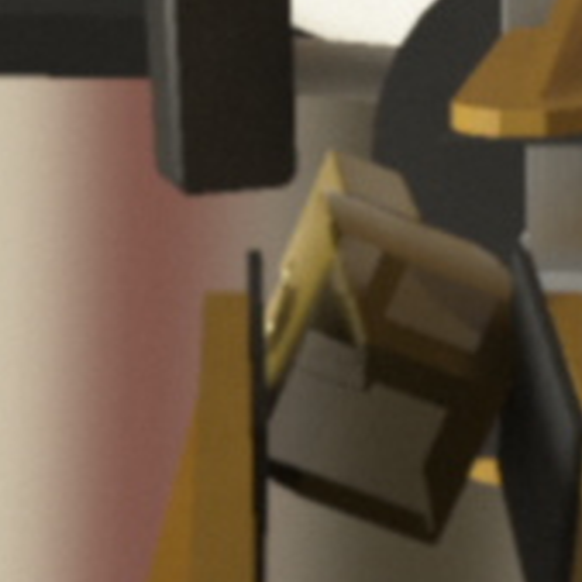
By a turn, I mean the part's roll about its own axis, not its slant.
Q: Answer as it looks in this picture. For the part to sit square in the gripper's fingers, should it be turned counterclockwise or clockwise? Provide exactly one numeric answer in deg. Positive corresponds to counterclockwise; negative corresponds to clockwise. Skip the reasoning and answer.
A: 22
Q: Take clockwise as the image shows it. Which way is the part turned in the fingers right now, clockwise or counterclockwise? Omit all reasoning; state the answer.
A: clockwise
